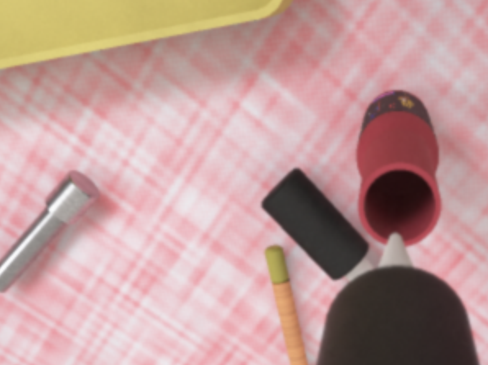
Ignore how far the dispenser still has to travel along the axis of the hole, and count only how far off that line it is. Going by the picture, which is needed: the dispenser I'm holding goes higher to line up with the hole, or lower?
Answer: lower
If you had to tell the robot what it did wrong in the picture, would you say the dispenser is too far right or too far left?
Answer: I'd say it's too far left.
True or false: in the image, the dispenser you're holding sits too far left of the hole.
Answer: True
